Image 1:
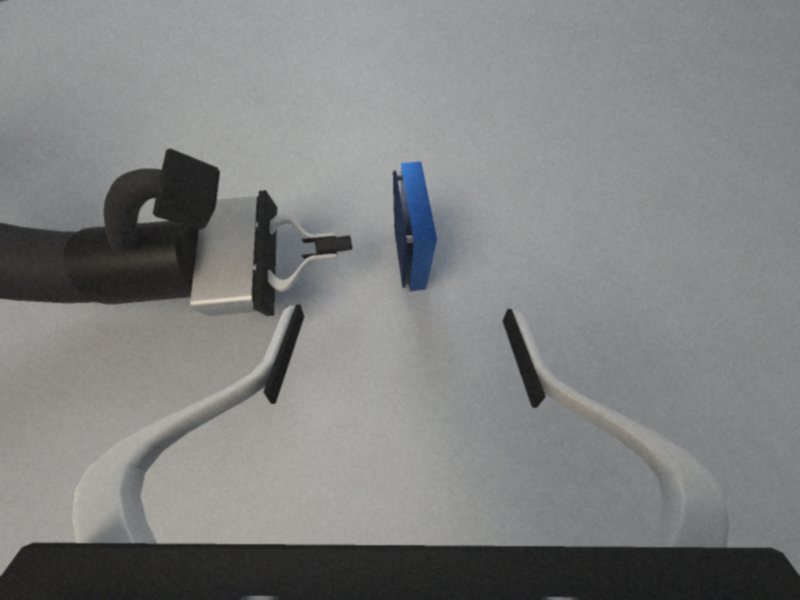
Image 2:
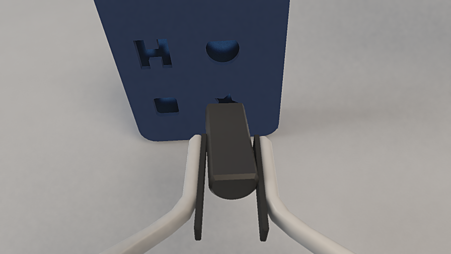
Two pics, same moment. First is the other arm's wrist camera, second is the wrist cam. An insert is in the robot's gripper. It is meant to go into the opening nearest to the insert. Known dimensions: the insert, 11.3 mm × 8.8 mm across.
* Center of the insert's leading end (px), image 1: (351, 242)
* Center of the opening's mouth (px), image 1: (399, 238)
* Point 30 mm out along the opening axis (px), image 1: (360, 242)
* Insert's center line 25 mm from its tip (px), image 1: (318, 247)
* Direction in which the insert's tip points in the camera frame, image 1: [0.98, -0.16, 0.10]
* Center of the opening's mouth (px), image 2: (222, 50)
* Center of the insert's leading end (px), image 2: (224, 110)
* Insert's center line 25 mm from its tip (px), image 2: (233, 180)
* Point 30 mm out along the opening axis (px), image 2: (223, 100)
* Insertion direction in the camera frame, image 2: [-0.02, -0.69, 0.73]
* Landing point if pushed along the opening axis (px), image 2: (223, 46)
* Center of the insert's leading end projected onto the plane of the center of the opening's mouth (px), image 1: (399, 237)
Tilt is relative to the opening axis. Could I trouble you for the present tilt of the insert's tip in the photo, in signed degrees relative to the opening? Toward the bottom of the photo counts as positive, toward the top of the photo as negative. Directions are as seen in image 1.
-2°
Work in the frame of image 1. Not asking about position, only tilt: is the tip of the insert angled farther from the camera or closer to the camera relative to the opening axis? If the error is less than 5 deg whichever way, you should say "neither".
neither
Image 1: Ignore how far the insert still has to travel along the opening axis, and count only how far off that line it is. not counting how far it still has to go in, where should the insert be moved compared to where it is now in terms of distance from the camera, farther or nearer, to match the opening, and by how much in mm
farther, 1.6 mm
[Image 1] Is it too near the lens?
Yes
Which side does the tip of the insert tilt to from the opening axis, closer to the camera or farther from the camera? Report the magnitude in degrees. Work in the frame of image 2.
Farther, 2 deg
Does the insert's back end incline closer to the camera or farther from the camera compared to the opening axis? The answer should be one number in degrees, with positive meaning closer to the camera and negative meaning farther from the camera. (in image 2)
+2
